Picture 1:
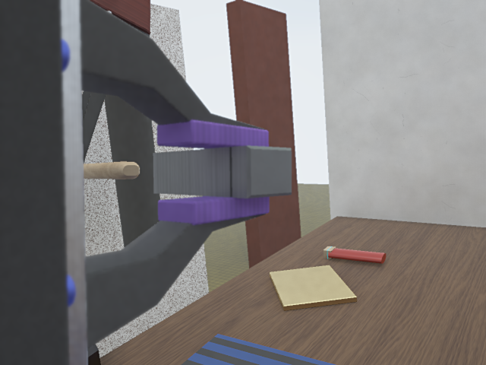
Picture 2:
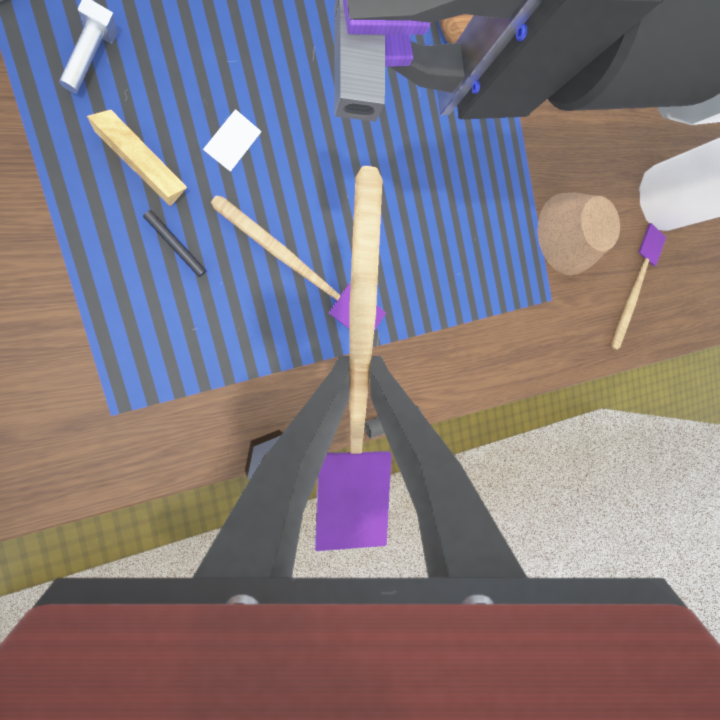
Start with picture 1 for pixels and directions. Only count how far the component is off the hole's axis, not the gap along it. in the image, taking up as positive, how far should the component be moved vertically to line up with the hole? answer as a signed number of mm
-1.1 mm

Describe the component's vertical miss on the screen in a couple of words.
Too far up

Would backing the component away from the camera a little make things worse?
No

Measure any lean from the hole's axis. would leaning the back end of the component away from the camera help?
no

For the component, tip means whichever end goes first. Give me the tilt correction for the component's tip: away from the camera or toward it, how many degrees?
Away from the camera, 2.8°
